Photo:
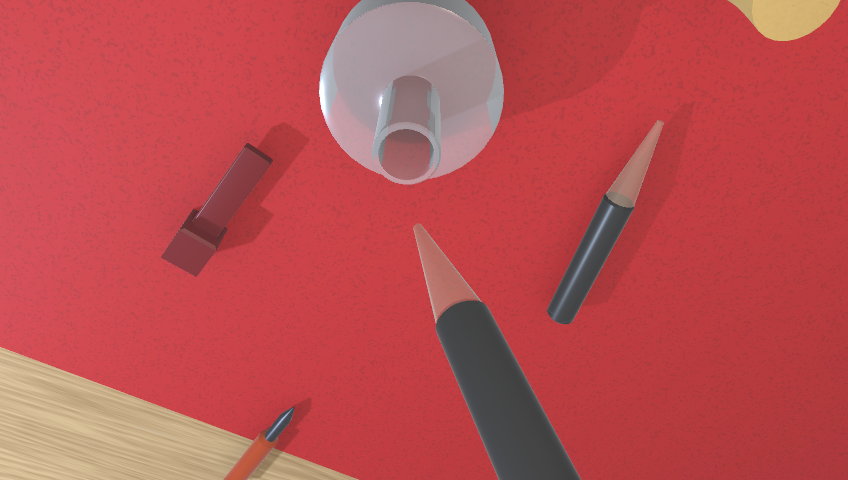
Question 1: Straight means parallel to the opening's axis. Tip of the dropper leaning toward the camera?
Yes

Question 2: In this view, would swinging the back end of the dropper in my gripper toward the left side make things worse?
No

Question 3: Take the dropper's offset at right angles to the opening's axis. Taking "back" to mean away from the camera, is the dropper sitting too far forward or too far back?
too far back

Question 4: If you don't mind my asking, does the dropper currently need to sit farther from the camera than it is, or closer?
closer

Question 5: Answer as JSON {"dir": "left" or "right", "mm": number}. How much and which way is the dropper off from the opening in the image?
{"dir": "right", "mm": 4}
